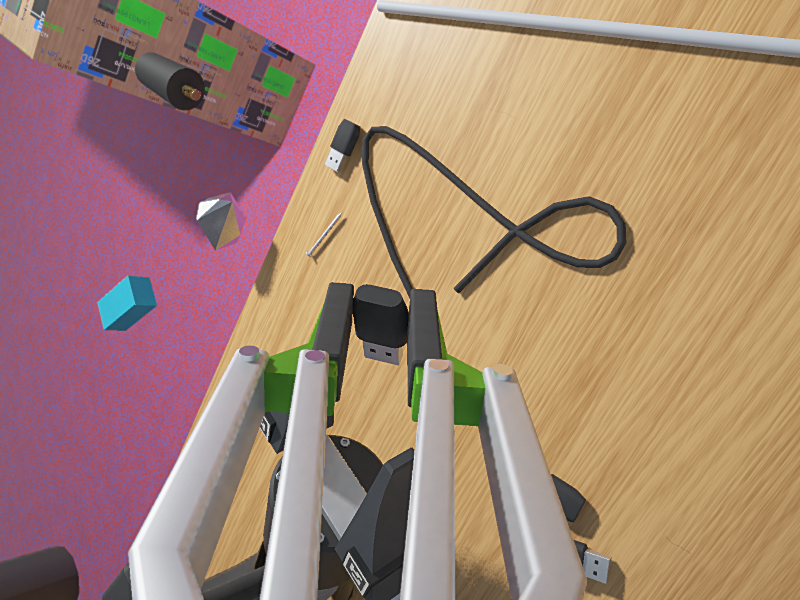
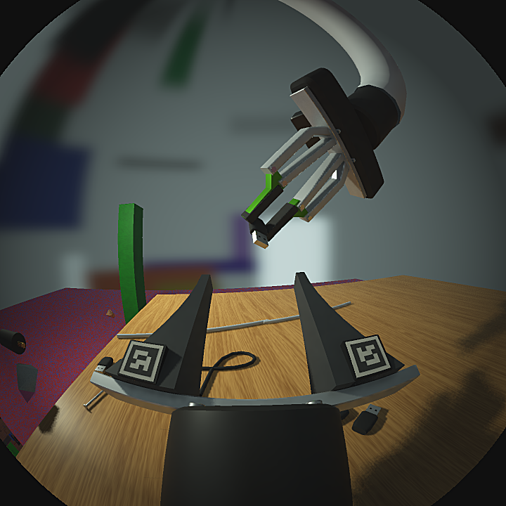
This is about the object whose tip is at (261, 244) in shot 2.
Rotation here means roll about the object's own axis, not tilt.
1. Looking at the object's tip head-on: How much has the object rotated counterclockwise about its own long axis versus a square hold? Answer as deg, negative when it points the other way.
14
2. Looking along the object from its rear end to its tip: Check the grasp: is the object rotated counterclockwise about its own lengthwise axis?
no
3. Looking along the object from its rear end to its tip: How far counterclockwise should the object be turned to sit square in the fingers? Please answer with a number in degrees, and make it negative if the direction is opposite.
14
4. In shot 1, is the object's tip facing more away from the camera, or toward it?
away
